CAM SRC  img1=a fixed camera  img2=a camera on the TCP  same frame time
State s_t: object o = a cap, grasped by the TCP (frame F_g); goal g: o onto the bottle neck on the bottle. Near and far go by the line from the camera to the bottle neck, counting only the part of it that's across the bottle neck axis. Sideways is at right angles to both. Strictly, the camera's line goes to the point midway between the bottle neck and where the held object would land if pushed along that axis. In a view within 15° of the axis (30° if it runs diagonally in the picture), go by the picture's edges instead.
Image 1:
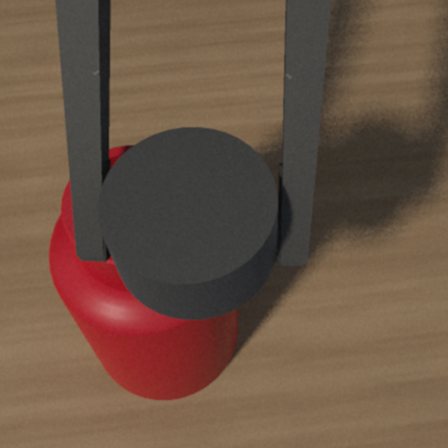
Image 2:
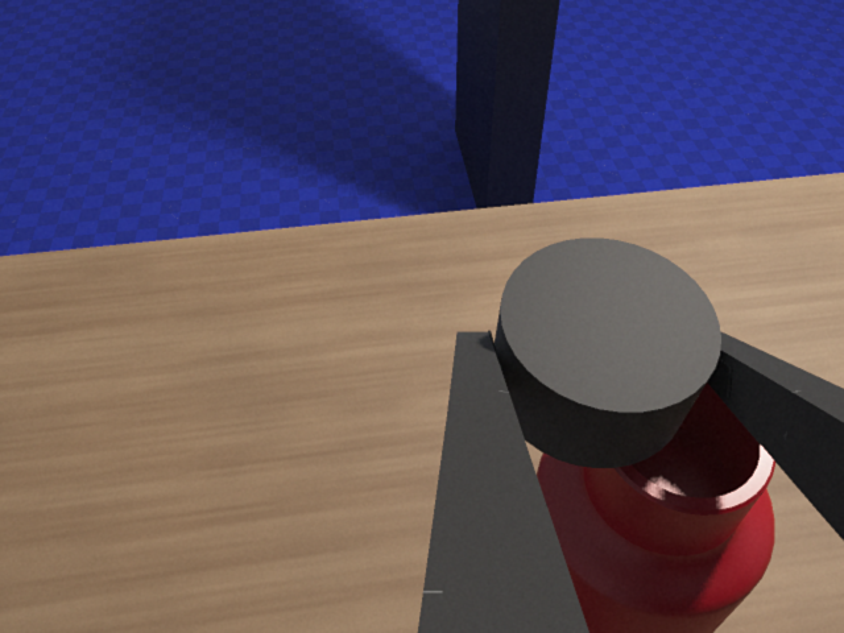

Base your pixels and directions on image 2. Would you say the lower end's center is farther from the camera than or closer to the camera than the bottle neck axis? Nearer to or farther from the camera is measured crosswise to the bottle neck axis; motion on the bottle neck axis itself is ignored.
farther
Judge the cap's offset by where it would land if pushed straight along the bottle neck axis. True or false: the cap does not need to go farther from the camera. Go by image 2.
True
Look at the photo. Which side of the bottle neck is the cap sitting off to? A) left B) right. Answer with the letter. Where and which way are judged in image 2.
A
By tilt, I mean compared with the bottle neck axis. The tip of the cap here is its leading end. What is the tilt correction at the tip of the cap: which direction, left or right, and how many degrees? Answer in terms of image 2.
Right, 3°
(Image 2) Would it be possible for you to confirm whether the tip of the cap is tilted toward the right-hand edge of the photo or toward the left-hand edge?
It is tilted toward the left-hand edge.
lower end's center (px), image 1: (196, 243)
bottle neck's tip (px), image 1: (127, 201)
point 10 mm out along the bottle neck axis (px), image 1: (122, 183)
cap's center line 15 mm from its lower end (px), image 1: (190, 214)
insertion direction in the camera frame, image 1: [0.01, 0.46, 0.89]
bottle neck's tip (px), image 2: (686, 431)
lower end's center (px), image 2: (586, 379)
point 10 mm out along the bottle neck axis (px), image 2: (700, 403)
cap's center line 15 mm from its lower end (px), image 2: (602, 336)
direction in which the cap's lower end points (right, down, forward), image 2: [-0.03, 0.62, 0.79]
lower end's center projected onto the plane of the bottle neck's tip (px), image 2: (586, 383)
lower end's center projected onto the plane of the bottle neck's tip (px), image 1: (196, 245)
